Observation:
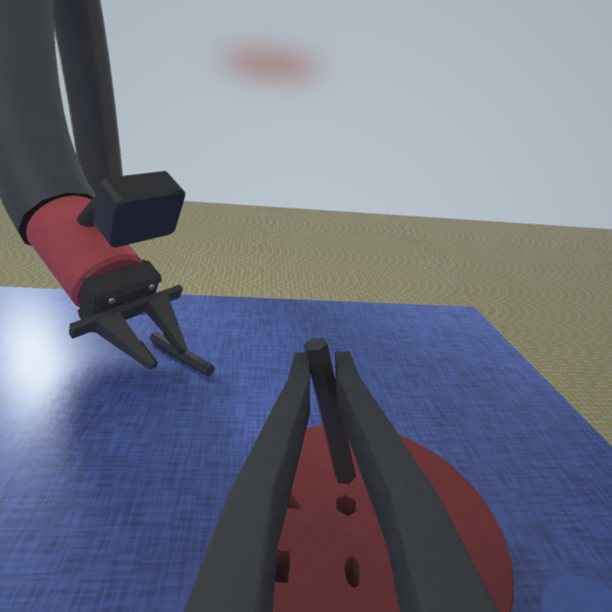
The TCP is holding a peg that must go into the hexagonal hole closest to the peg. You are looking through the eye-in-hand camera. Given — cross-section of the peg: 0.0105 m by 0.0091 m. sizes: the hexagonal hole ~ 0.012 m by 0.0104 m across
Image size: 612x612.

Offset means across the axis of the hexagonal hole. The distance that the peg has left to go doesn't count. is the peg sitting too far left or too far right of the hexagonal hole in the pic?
too far left
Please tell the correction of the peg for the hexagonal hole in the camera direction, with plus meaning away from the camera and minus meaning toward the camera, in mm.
+1.9 mm
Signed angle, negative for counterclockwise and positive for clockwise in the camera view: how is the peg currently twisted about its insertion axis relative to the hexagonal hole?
-16°
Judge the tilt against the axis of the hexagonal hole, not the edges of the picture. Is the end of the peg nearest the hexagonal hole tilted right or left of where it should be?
right
